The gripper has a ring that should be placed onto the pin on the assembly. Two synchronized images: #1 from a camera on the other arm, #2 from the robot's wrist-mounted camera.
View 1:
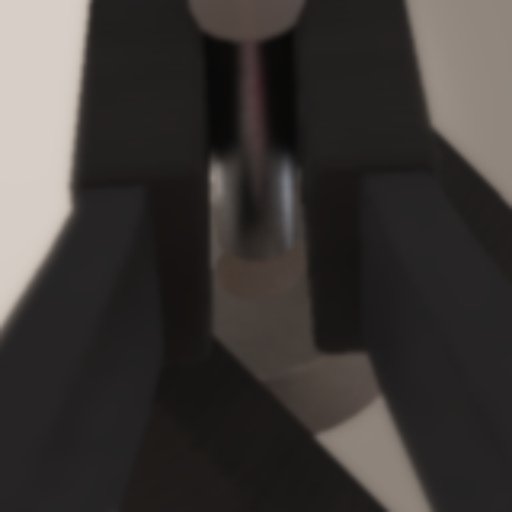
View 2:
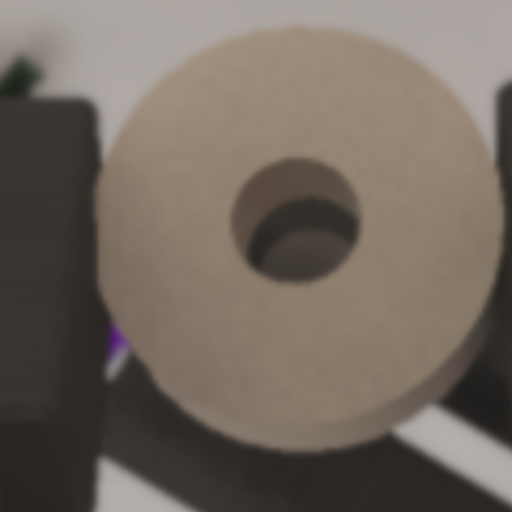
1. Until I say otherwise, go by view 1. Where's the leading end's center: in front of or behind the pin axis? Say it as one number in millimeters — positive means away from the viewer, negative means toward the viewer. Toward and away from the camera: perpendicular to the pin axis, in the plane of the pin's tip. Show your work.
View 1: leading end at (260, 265), pin at (257, 230)
View 2: leading end at (308, 257), pin at (313, 281)
Let g be the gap along the axis, d the offset away from view 1's camera, and s the offset to the right in view 1
s ≈ 0.1 mm
In view 1 it looks 2.7 mm out along the axis: 0.71 g - 0.7 d = 2.7
In view 2 it looks -0.2 mm across the axis (right is positive): -0.86 d - 0.52 s = -0.2
Solving: g = 4.0 mm, d = 0.2 mm
=> 0.2

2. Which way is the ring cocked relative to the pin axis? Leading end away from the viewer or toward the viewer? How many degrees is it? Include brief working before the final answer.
Leading end at (260, 265)
10 mm back along its center line: (280, 350)
If it were straight, that would be at (264, 354)
The difference has a component of 1.7 px away from the viewer
At about 9.52 px/mm, that's 1.7 / 9.52 = 0.2 mm
Its tail end leans asin(0.2 / 10) = 1° that way, so its leading end points toward the viewer
=> 1° toward

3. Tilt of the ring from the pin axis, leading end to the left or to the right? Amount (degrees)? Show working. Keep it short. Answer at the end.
Leading end at (260, 265)
10 mm back along its center line: (280, 350)
If it were straight, that would be at (264, 354)
The difference has a component of 15.7 px to the right
At about 12.49 px/mm, that's 15.7 / 12.49 = 1.3 mm
Its tail end leans asin(1.3 / 10) = 7° that way, so its leading end points to the left
=> 7° left
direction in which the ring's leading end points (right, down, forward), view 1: [-0.15, -0.78, -0.60]
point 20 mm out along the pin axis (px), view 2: (310, 145)
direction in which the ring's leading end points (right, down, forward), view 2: [0.07, 0.30, 0.95]
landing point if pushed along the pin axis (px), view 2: (309, 280)
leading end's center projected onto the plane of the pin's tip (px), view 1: (258, 228)

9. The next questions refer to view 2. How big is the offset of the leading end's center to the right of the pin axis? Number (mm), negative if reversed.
-0.2
